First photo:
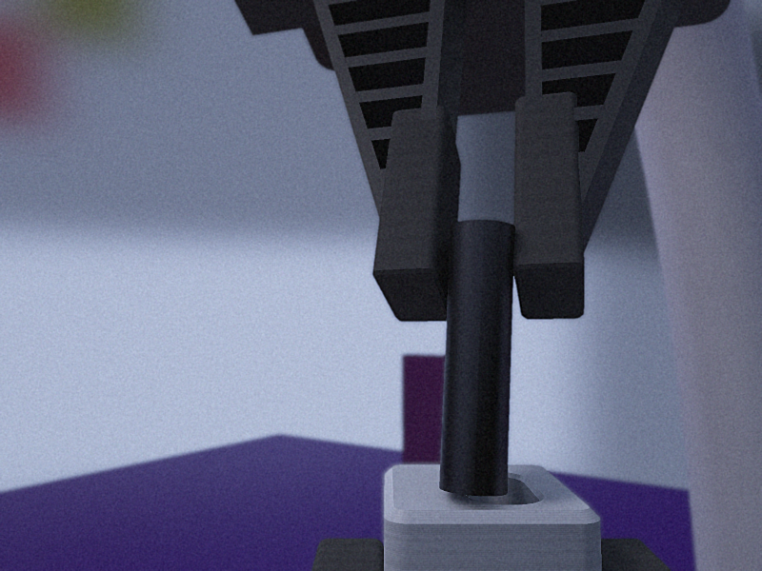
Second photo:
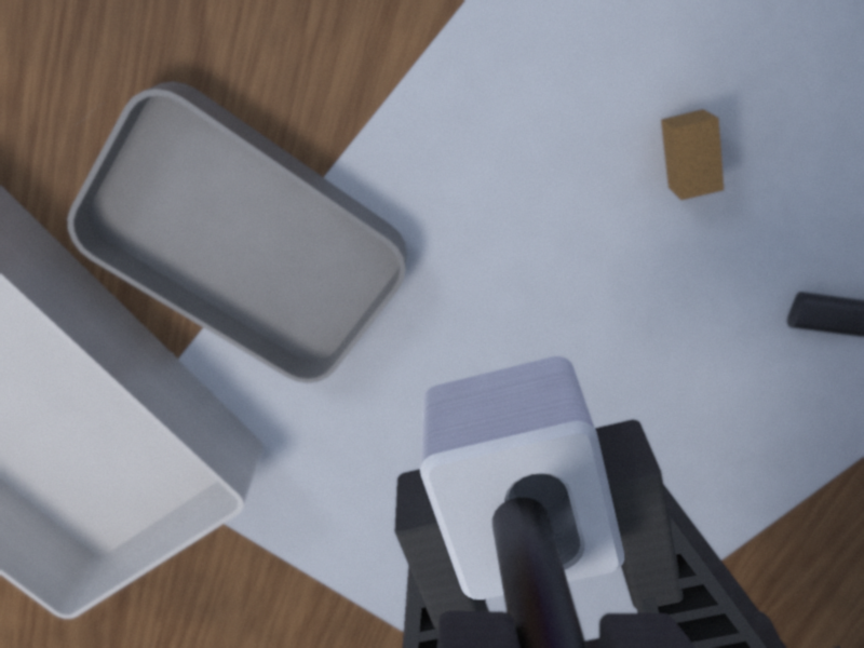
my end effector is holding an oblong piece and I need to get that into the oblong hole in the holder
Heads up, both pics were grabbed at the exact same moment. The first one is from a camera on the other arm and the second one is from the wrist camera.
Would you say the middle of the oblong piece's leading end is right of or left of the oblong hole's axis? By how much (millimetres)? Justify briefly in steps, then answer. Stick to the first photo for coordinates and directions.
Tip at x=472, y=484, oblong hole at x=498, y=486
Gap along the axis ≈ 0.9 mm
Pushed straight in, it lands at x=472, y=490
Its miss has a component of 26.2 px left
Scale that way ≈ 6.82 px/mm
Offset = 26.2 / 6.82 = 3.8 mm
Answer: 3.8 mm left
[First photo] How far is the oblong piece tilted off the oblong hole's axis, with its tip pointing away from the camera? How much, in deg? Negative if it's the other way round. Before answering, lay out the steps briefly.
If it were straight, the oblong piece would be seen about 77° from end-on
It's seen about 82° from end-on
Its back end leans 82 - 77 = 5° farther from the camera, so its tip points closer to the camera
Answer: -5
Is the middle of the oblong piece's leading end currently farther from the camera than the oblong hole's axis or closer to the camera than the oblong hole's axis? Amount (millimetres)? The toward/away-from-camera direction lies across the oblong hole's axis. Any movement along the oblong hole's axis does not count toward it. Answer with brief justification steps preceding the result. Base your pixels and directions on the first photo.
The first photo: tip at x=472, y=484, oblong hole at x=498, y=486
The second photo: tip at x=524, y=547, oblong hole at x=545, y=524
Let g be the gap along the axis, d the offset away from the first photo's camera, and s the offset to the right in the first photo
s ≈ -3.8 mm
In the first photo it looks 0.1 mm out along the axis: 0.97 g + 0.22 d = 0.1
In the second photo it looks 3.0 mm out along the axis: 0.65 g - 0.76 d + 0.07 s = 3.0
Solving: g = 0.9 mm, d = -3.5 mm
Answer: 3.5 mm closer
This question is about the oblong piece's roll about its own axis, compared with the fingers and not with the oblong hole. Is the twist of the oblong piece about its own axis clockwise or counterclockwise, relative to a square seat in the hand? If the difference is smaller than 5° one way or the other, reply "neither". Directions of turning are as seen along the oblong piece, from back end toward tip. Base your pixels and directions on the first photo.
Counterclockwise
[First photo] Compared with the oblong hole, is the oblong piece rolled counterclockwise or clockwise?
Clockwise
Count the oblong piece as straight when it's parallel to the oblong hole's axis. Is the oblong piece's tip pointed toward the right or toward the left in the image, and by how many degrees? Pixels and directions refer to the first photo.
Toward the left, 3°
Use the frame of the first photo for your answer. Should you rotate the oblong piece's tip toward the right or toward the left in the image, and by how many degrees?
Toward the right, 3°
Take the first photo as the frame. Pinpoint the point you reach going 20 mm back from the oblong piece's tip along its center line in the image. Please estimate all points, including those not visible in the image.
x=477, y=347
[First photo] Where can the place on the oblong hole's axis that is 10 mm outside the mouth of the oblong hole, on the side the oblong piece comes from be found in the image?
x=497, y=419
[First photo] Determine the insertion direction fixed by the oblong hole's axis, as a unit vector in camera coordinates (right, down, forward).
[0.00, 1.00, -0.06]
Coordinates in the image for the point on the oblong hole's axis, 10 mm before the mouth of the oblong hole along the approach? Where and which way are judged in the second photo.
x=553, y=568
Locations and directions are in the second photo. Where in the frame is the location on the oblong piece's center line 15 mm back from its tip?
x=538, y=610
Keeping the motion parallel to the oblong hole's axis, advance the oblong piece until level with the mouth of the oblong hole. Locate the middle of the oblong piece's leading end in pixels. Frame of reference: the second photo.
x=523, y=543
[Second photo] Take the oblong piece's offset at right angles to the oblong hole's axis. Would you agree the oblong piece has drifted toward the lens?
No
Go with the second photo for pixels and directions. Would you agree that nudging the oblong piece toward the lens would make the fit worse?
No
